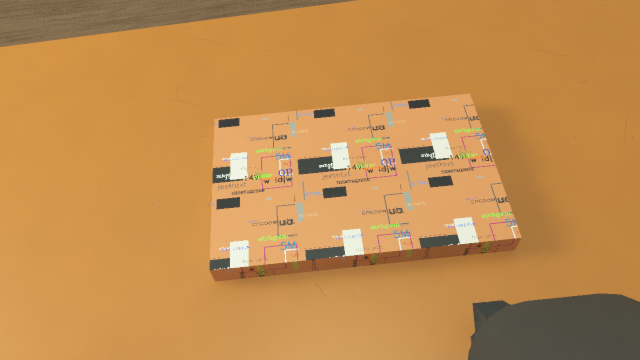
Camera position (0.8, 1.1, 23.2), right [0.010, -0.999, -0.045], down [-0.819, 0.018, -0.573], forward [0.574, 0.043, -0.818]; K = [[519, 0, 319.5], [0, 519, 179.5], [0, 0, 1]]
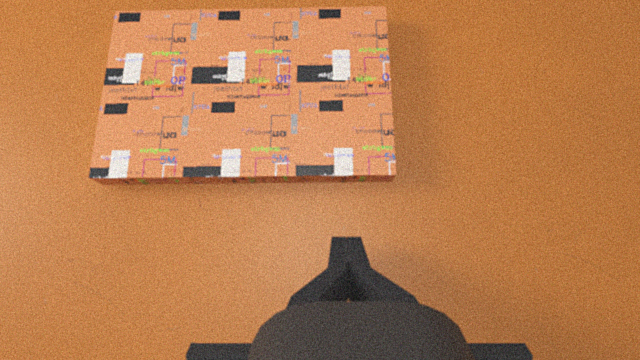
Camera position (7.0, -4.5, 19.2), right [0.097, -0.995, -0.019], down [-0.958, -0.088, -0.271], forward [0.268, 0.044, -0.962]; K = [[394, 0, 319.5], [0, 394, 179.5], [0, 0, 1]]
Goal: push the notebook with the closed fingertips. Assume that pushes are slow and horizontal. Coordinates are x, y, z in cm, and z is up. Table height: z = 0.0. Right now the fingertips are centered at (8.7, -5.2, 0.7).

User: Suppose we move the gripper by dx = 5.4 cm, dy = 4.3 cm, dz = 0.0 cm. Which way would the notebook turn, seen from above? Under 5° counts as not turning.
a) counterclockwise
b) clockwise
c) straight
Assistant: c
